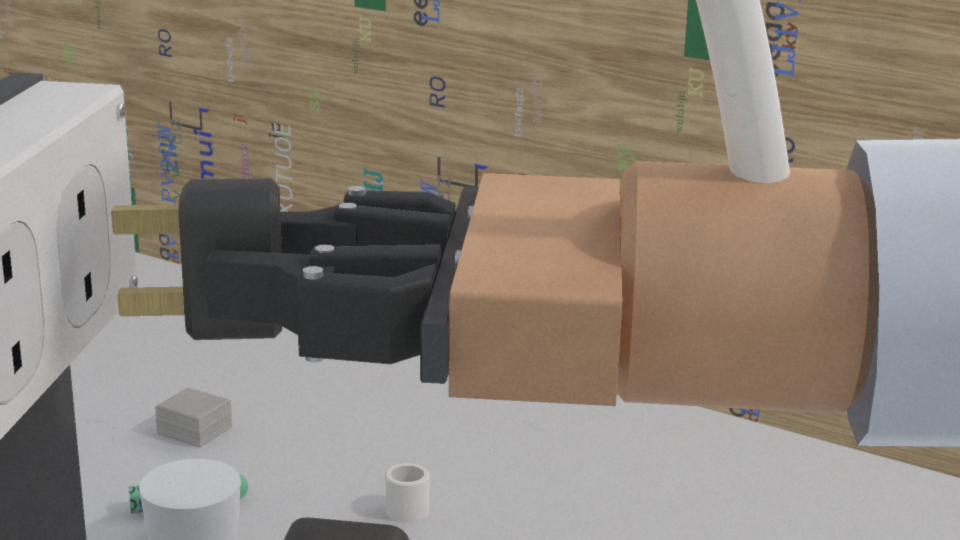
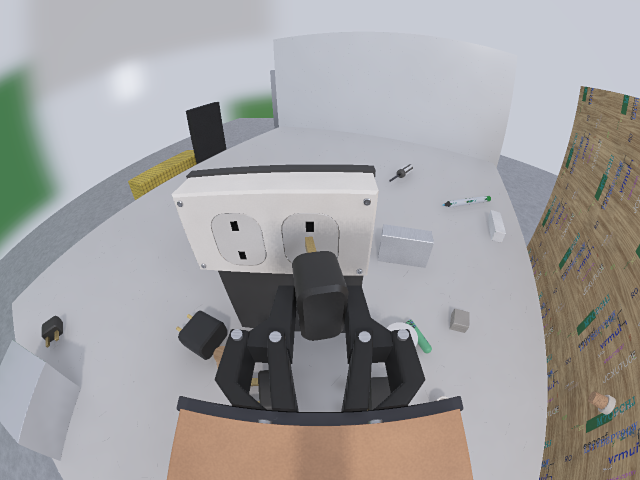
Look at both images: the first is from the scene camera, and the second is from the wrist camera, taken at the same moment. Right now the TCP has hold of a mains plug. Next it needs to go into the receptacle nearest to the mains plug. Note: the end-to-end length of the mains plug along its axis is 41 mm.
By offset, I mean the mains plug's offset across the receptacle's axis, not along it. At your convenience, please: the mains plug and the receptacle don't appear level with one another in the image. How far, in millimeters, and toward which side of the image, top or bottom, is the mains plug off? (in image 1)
Toward the bottom, 3 mm
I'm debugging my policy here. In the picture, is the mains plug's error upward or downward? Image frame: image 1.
Downward
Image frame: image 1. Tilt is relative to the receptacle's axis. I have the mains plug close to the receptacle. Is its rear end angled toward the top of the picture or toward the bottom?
Top
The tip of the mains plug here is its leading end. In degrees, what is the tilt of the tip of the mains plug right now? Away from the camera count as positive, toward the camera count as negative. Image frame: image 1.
-12°
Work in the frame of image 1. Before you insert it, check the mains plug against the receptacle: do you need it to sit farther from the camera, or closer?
Closer
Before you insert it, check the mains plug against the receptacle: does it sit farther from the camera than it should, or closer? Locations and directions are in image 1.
Farther
